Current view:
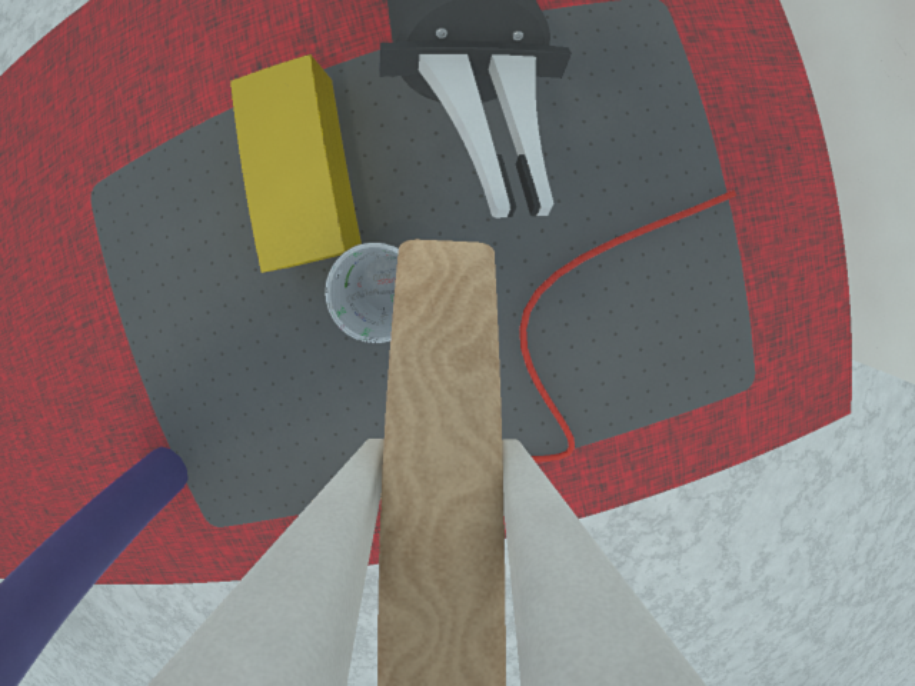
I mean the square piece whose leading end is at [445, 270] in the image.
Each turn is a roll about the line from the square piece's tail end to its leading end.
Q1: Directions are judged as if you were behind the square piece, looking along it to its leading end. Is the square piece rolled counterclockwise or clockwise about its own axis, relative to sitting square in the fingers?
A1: Clockwise

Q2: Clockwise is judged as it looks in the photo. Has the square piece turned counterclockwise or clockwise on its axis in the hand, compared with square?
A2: Clockwise
